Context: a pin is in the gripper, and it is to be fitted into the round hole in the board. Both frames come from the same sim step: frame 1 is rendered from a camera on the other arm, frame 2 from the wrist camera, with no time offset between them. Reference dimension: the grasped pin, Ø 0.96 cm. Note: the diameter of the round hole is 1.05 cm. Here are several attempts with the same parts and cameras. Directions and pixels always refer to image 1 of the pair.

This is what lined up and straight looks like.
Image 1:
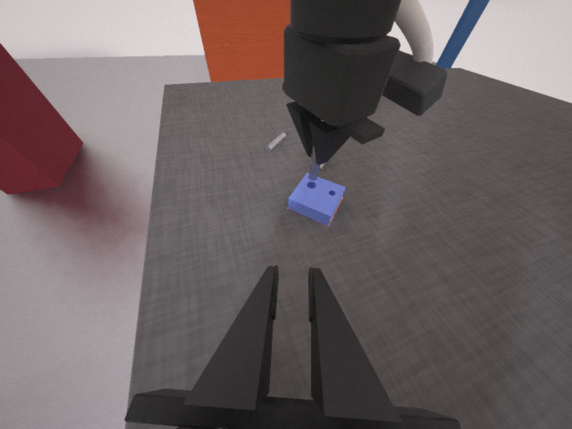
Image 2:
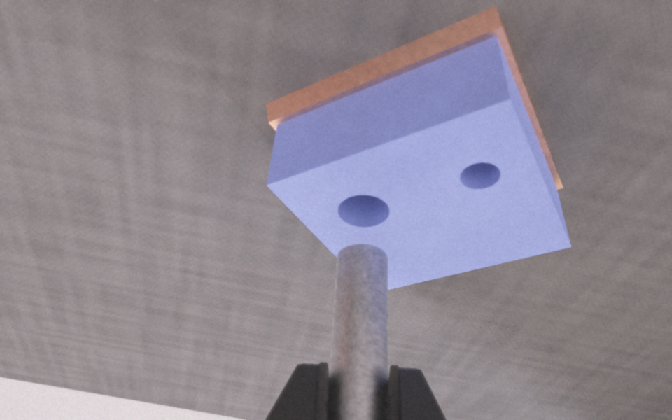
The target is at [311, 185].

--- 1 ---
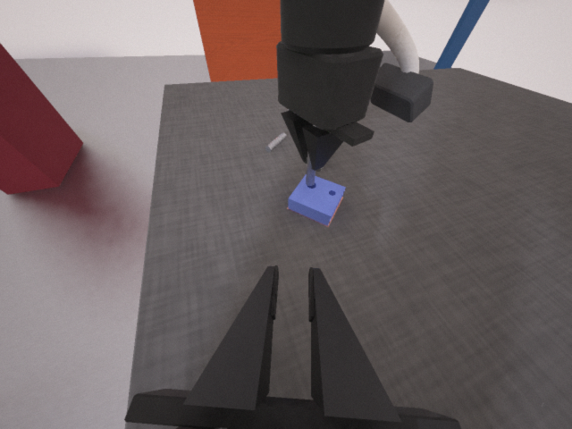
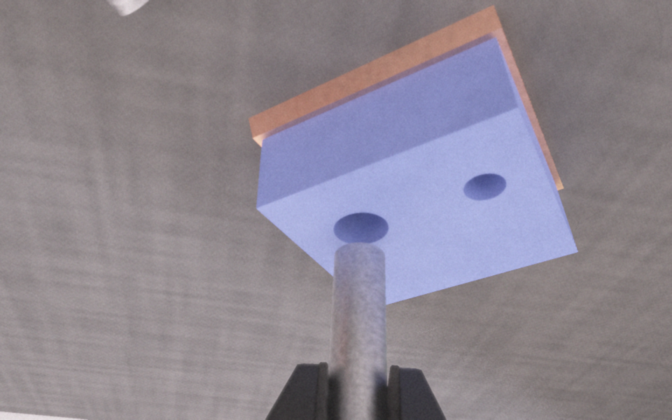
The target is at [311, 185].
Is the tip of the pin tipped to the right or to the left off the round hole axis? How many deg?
Right, 2 deg
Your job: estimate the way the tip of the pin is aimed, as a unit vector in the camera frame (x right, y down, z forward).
[0.03, 0.62, 0.78]

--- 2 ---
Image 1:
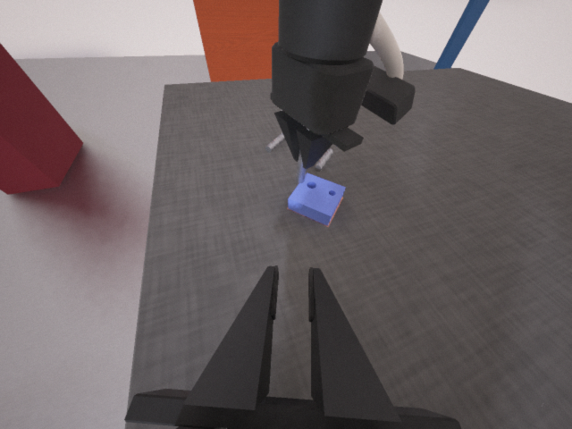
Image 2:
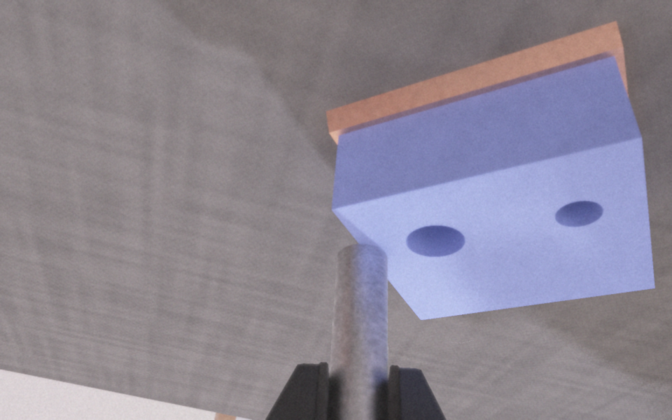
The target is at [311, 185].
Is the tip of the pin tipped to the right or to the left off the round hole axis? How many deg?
Left, 3 deg
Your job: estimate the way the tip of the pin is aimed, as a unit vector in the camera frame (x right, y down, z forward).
[-0.06, 0.60, 0.80]

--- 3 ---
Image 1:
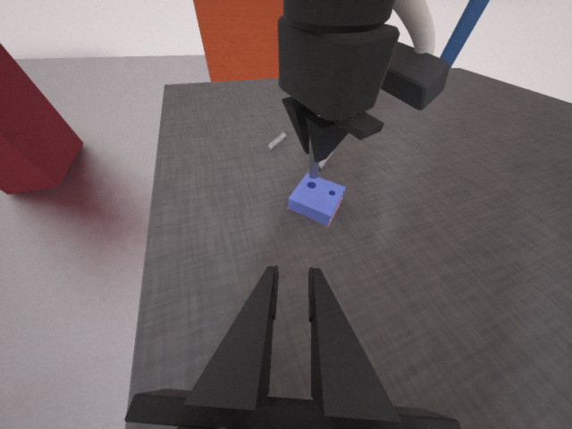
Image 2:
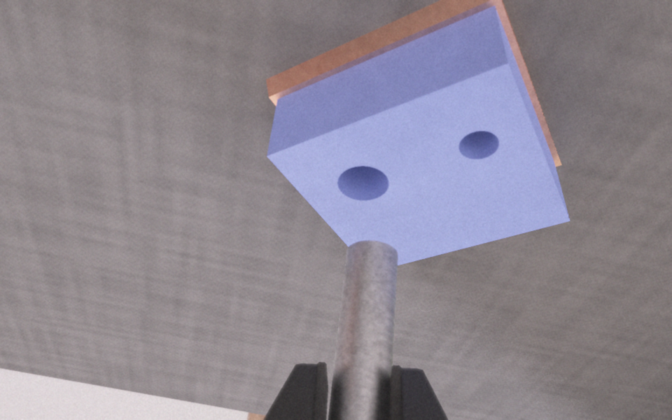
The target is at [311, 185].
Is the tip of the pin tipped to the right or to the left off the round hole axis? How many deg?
Right, 6 deg
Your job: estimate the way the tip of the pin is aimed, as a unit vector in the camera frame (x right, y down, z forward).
[0.09, 0.58, 0.81]

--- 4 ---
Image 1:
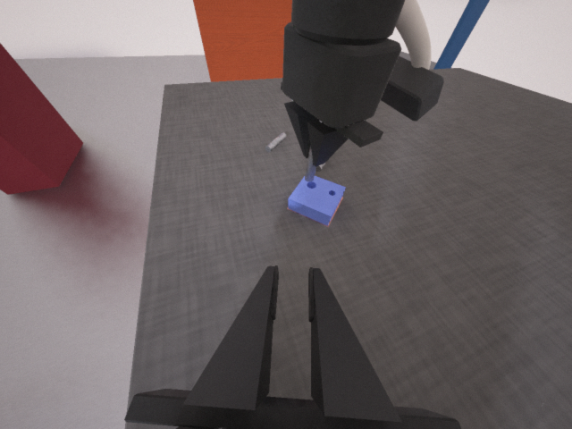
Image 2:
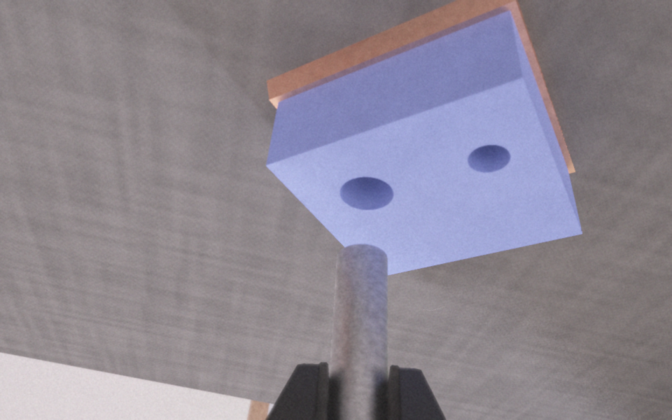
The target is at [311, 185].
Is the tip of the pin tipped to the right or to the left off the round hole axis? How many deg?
Left, 2 deg
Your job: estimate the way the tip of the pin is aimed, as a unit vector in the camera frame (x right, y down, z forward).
[-0.05, 0.59, 0.81]

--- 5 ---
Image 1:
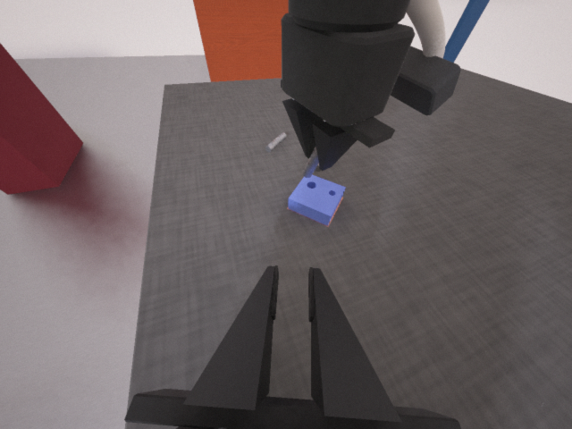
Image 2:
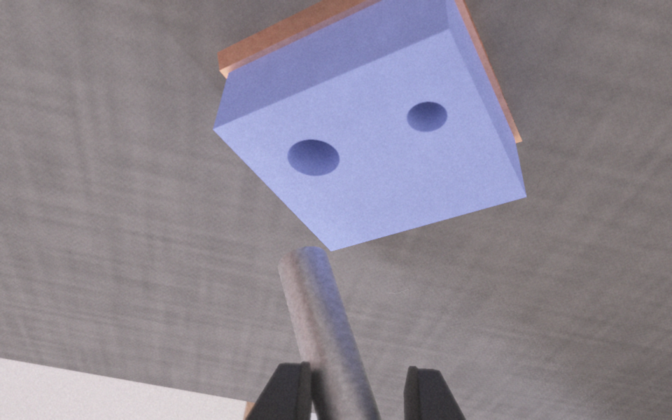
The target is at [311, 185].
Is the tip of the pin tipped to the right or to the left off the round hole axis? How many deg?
Left, 13 deg
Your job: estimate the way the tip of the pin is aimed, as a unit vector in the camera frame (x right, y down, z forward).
[-0.18, 0.33, 0.93]
